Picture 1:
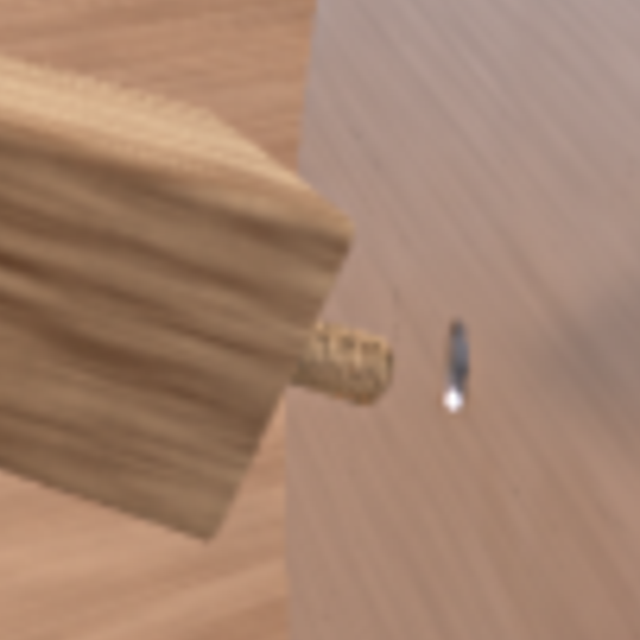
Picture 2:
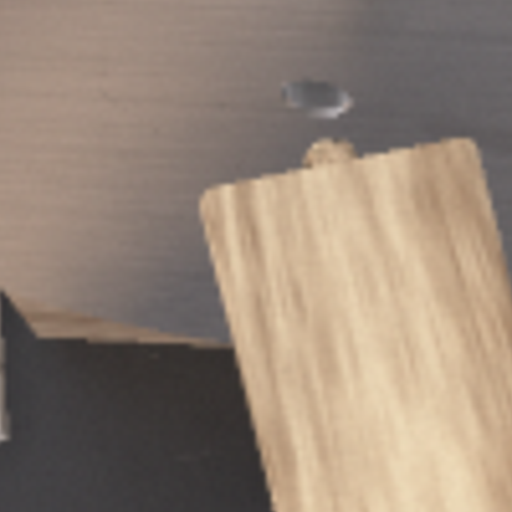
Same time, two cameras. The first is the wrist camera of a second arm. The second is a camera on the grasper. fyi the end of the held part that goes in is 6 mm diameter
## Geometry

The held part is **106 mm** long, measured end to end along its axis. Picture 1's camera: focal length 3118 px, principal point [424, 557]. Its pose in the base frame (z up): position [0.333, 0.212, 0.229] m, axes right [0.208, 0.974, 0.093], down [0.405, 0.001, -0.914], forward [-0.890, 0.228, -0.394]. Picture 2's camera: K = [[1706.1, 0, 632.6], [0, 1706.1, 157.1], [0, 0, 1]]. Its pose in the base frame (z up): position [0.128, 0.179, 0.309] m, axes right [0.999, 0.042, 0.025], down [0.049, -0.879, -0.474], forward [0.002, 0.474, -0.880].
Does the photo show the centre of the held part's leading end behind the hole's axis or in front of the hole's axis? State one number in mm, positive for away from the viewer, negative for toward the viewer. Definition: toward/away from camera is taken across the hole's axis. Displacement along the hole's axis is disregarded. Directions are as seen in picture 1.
-2.5

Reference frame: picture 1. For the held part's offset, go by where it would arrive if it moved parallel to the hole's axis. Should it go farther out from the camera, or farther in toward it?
Farther out from the camera, 2.5 mm.

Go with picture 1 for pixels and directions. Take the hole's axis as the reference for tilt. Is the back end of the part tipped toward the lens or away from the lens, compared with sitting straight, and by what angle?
Toward the lens, 25°

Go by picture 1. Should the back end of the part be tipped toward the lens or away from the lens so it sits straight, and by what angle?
Away from the lens, 25°

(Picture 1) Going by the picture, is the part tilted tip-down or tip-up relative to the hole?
tip-down

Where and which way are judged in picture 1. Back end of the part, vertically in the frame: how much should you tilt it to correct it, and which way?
13°, down
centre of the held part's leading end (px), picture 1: [373, 372]
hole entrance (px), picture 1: [456, 362]
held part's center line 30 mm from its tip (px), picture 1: [74, 280]
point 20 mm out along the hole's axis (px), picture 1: [223, 359]
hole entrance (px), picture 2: [315, 98]
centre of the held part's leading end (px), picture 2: [330, 159]
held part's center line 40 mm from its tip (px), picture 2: [395, 422]
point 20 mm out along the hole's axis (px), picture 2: [291, 257]
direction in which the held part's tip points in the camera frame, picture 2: [-0.28, -0.62, 0.73]
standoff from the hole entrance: 7.7 mm
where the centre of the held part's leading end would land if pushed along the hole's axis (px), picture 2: [339, 99]
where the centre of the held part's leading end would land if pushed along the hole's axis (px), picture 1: [463, 373]
